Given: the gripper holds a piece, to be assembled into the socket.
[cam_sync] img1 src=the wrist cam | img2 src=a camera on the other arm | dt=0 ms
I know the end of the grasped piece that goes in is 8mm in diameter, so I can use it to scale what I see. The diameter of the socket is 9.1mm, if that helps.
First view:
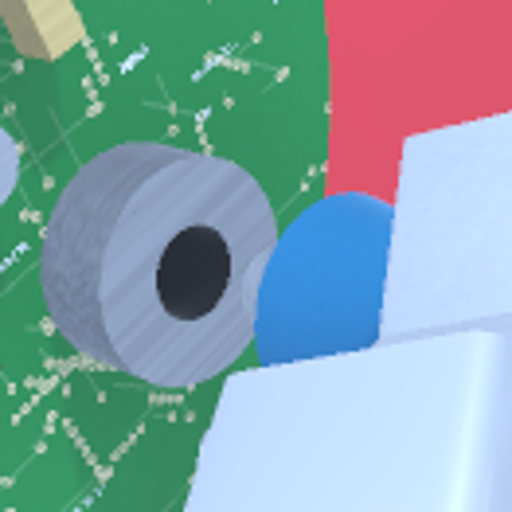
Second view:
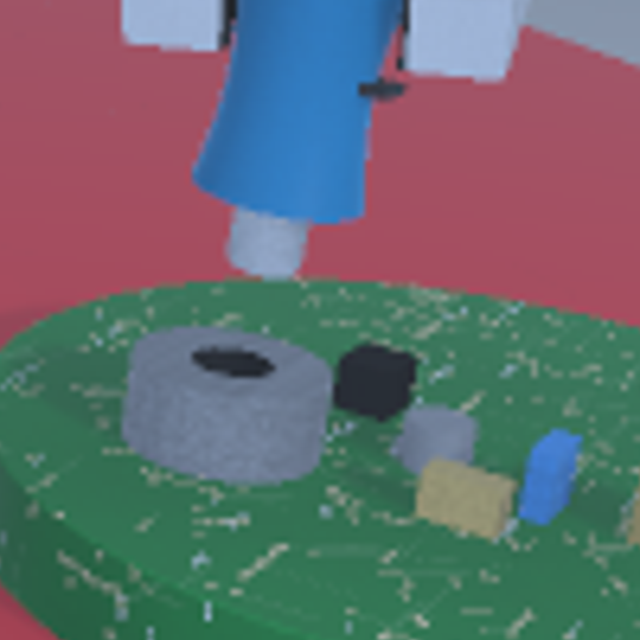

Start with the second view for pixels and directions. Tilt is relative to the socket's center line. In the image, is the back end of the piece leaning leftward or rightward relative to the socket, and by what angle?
Rightward, 3°
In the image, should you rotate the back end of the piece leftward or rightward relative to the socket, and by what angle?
Leftward, 3°
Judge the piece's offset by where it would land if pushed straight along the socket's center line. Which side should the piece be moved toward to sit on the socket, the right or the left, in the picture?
left
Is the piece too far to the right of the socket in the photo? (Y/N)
Y
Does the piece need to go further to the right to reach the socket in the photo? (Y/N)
N
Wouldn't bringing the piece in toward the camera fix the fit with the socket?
No
